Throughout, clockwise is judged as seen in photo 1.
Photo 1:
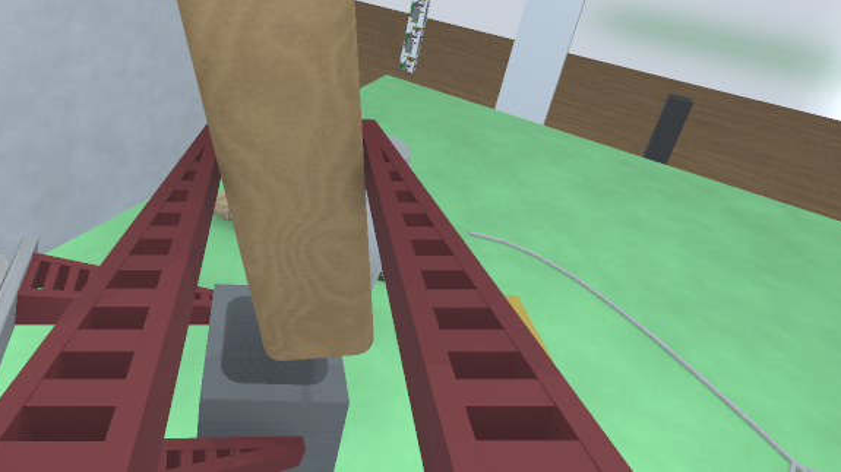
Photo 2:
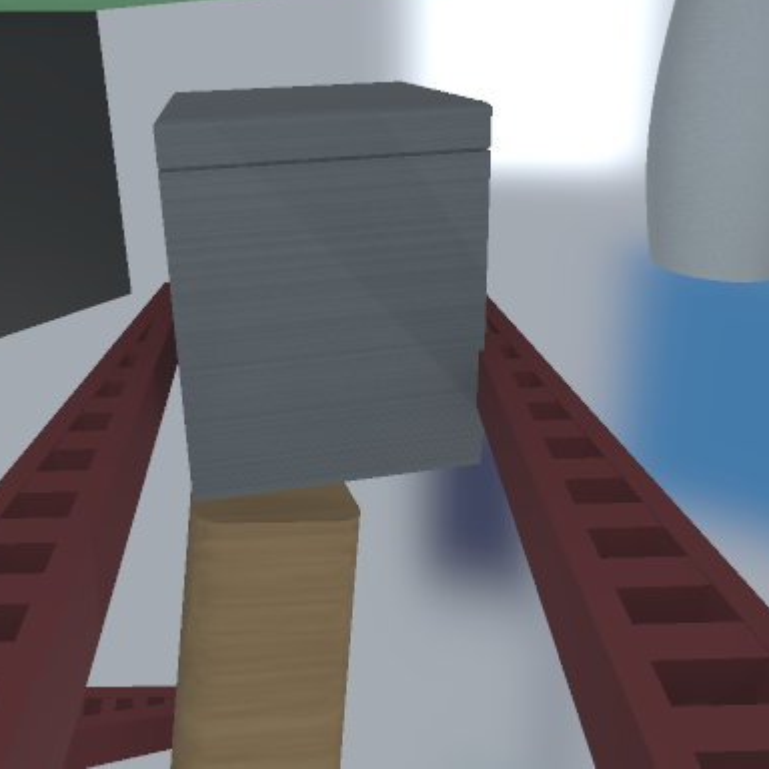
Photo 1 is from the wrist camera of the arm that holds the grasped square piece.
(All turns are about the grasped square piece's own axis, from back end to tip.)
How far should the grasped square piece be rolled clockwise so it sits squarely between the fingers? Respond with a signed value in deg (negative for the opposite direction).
1
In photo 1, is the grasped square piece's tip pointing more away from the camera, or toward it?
away
